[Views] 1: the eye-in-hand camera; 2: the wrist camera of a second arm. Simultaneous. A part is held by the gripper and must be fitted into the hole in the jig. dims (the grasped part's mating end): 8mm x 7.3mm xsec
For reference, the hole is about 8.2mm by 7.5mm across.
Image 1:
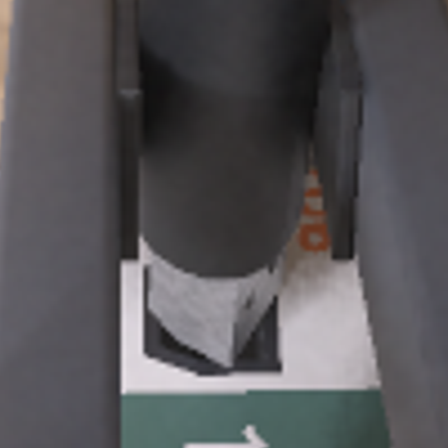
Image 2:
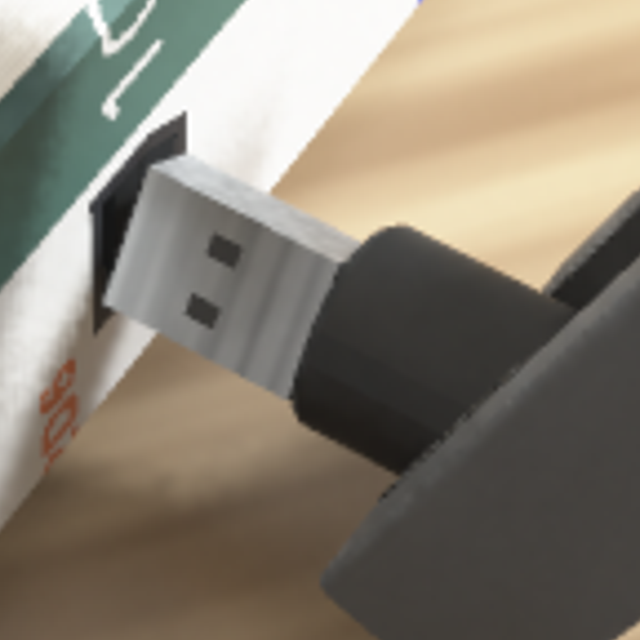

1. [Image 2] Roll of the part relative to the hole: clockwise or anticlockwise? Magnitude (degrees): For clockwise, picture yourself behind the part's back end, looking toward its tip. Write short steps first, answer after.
Across its tip, its midline runs from (131, 288) to (177, 153)
Matched to the hole, that would run from (152, 271) to (156, 169)
So it's rolled about 31° clockwise
Answer: Clockwise, 31°
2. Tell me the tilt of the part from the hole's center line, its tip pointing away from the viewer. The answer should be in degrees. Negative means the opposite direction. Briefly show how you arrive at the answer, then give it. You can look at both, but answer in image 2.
If it were straight, the part would be seen about 69° from end-on
It's seen about 69° from end-on
Its back end leans 69 - 69 = 0°
Answer: 0
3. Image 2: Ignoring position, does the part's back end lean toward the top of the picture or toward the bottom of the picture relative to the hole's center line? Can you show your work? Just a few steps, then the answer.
Tip at (154, 221)
10 mm back along its center line: (312, 303)
If it were straight, that would be at (317, 294)
The difference has a component of 10.0 px toward the bottom of the picture
At about 19.26 px/mm, that's 10.0 / 19.26 = 0.5 mm
Its back end leans asin(0.5 / 10) = 3° that way, so its tip points toward the top of the picture
Answer: Down
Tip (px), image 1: (211, 303)
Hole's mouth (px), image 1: (210, 309)
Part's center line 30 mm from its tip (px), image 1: (231, 44)
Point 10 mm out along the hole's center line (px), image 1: (210, 237)
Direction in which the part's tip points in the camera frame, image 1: [0.00, 0.69, 0.72]
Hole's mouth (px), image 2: (139, 214)
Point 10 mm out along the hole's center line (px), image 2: (301, 287)
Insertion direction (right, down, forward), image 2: [-0.86, -0.43, 0.28]
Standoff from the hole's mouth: 1.0 mm
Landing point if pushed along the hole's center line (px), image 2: (138, 214)
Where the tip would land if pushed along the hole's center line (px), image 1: (211, 309)
